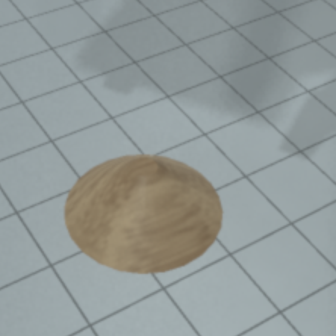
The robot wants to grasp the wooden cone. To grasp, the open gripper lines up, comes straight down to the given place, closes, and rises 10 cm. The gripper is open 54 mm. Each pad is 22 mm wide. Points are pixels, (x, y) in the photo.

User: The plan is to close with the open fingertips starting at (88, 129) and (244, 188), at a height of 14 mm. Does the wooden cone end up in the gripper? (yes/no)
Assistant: no
